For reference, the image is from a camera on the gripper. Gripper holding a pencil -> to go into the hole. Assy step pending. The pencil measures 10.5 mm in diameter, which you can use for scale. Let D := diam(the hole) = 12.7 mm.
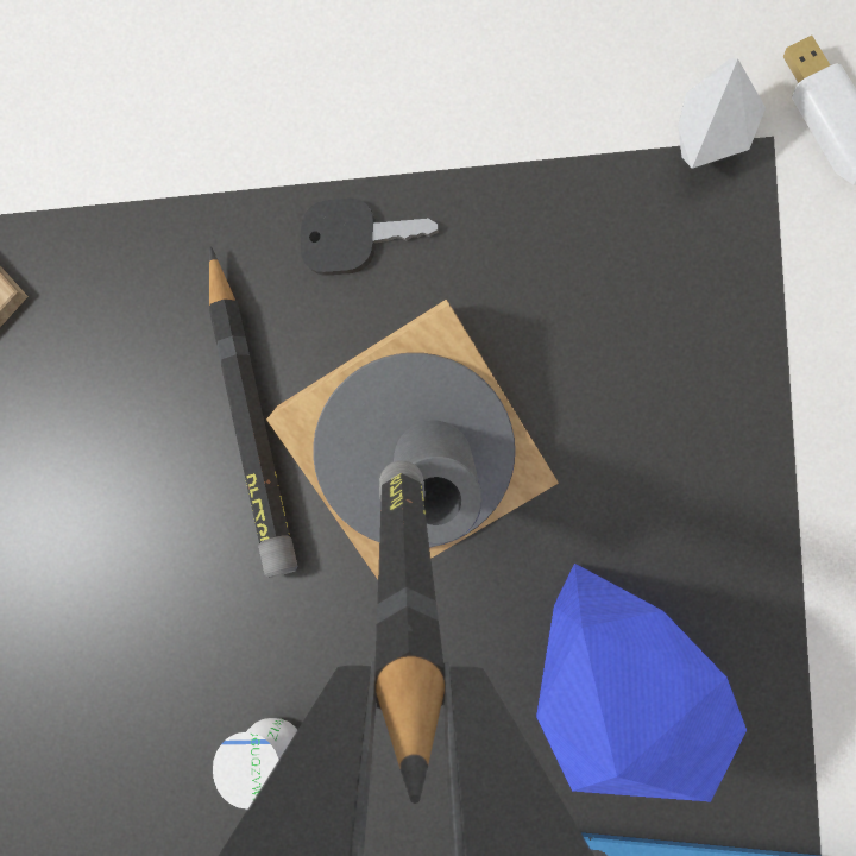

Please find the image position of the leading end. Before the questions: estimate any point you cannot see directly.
(401, 480)
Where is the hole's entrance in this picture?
(436, 501)
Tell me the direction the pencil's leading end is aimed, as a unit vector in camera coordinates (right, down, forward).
[-0.04, -0.23, 0.97]
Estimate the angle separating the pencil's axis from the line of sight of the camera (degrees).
17°
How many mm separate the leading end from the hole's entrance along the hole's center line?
2.8 mm
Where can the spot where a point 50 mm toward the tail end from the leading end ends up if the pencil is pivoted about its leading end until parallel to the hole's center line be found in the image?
(396, 562)
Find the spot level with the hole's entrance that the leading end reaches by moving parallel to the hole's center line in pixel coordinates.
(401, 476)
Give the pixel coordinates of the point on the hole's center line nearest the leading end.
(436, 505)
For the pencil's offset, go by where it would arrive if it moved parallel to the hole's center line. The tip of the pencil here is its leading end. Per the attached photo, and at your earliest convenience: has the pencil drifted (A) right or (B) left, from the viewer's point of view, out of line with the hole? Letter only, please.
B
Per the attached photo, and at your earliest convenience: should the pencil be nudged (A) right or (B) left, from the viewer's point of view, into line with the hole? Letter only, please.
A
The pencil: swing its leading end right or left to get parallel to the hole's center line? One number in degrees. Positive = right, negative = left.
2
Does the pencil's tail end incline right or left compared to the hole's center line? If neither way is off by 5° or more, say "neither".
neither
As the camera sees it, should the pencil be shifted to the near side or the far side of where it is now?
the far side
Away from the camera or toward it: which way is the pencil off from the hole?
toward
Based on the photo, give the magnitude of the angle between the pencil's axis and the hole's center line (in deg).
2°
